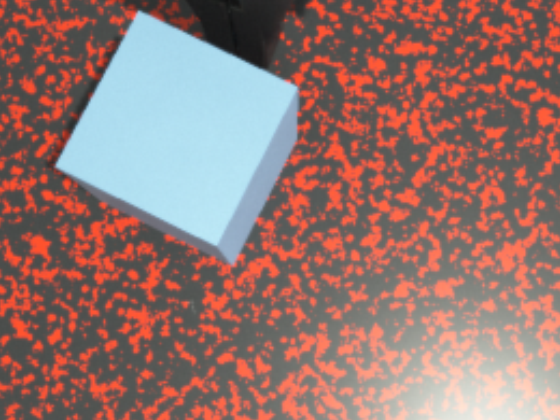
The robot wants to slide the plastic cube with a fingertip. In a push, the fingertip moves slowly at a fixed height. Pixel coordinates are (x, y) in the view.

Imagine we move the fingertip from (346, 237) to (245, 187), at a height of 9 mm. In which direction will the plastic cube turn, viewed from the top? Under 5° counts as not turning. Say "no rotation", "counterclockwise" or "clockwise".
no rotation
